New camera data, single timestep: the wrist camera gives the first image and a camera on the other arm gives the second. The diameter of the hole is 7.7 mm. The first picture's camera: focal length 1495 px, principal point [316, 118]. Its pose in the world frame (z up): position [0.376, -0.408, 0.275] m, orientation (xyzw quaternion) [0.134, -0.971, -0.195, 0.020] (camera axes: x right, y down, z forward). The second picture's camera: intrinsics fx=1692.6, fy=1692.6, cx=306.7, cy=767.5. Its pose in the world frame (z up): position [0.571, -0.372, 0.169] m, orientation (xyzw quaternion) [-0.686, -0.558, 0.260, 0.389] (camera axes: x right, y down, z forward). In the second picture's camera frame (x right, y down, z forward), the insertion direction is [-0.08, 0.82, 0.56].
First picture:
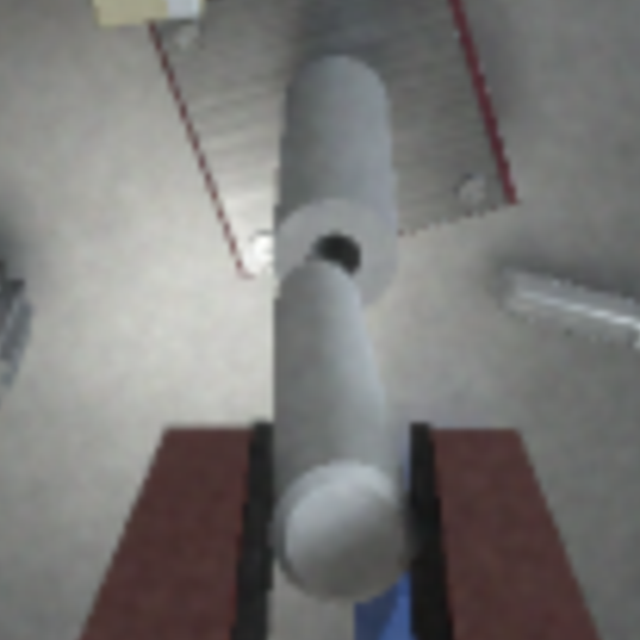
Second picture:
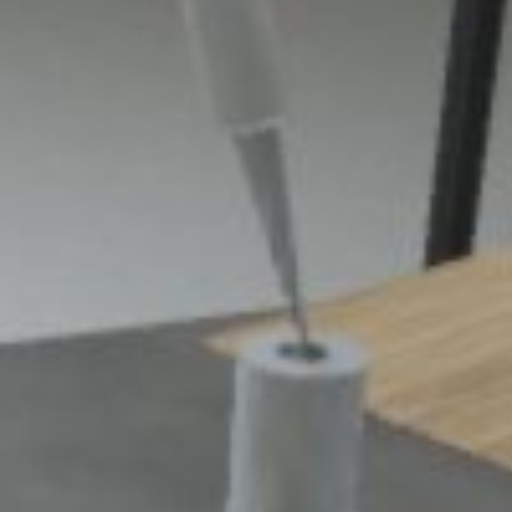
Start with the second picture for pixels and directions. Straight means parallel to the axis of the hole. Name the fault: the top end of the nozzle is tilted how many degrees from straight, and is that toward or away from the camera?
7 degrees toward the camera
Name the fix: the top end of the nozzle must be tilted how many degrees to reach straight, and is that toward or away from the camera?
7 degrees away from the camera
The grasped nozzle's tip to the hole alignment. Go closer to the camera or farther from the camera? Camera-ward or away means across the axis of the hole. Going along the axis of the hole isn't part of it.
farther
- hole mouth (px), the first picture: [335, 257]
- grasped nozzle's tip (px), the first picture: [311, 254]
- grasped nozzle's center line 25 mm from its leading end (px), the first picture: [315, 289]
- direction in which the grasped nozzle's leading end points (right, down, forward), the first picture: [-0.02, -0.09, 1.00]
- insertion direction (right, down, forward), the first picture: [0.01, -0.38, 0.92]
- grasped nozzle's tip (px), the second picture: [304, 342]
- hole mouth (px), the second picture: [303, 352]
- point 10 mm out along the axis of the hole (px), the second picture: [309, 282]
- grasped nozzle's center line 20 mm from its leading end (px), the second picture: [272, 205]
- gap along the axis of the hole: 2.9 mm
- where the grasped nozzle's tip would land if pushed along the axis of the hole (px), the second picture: [302, 362]
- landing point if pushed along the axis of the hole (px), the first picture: [311, 244]
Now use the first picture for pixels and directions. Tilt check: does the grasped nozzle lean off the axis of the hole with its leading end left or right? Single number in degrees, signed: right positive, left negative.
-2
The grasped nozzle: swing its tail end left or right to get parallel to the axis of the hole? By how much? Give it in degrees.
2° left
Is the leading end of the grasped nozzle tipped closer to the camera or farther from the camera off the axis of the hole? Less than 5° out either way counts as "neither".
farther
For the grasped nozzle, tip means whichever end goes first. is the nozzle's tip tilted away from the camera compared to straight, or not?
yes
